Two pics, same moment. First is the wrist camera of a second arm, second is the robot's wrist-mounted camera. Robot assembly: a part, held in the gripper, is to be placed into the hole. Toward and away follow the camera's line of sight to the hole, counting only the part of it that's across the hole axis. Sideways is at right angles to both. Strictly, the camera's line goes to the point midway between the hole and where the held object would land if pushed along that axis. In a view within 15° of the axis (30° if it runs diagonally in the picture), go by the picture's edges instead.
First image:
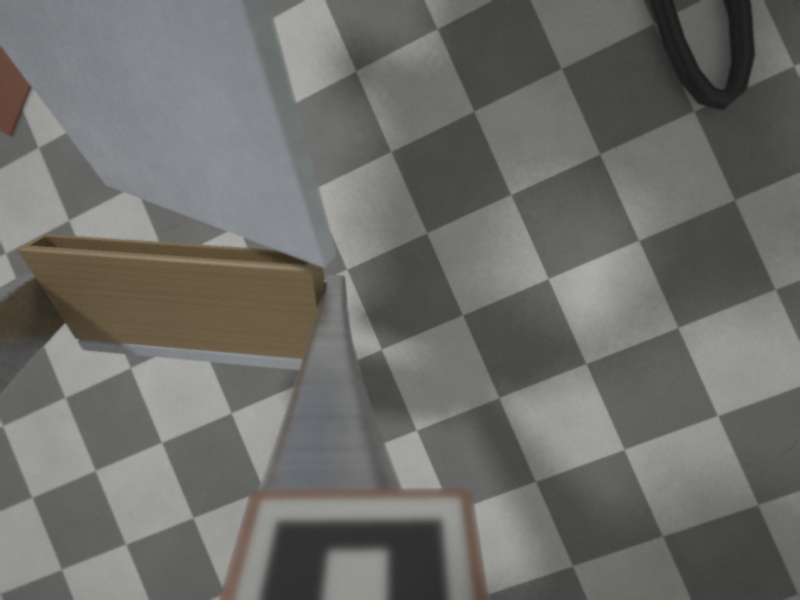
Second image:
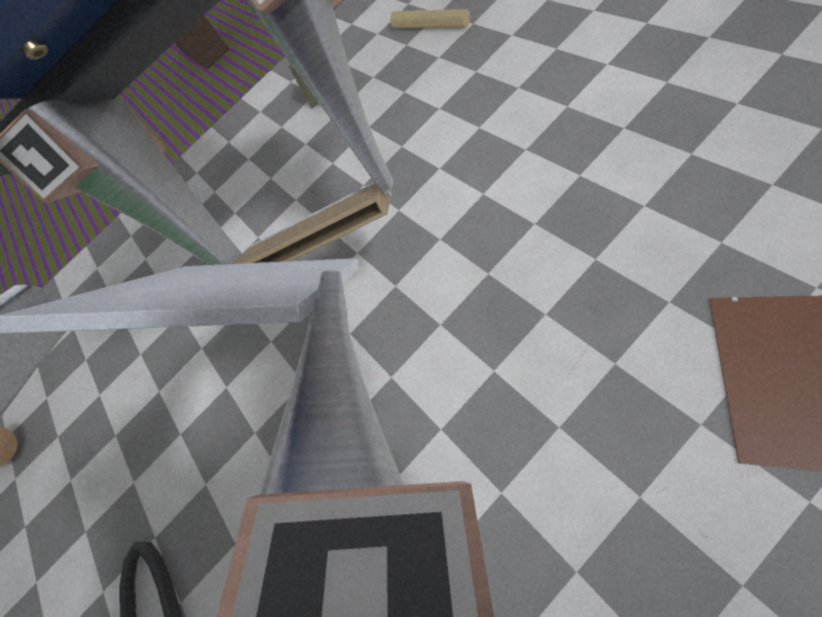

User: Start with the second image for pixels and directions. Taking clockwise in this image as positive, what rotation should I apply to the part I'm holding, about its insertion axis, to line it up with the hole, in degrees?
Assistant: -23°
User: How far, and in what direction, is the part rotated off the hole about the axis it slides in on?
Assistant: 23 degrees clockwise
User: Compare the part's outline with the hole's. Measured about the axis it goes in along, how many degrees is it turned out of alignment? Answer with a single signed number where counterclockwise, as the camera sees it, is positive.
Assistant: -23 degrees
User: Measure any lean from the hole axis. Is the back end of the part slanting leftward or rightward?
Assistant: It slants leftward.
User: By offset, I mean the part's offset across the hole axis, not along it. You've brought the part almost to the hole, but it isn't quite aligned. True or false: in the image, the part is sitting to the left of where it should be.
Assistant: True
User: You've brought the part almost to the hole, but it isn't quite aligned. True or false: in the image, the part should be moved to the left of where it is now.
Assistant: False
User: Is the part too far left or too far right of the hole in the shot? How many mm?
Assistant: Left, 8.3 mm
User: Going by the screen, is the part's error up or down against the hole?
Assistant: The error is down on the screen.
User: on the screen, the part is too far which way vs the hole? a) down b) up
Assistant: a
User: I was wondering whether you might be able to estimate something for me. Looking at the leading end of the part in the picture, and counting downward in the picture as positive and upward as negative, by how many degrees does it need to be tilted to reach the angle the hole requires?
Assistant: -14°
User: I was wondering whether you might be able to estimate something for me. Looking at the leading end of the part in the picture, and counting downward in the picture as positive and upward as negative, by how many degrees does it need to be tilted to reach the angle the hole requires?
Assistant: -14°
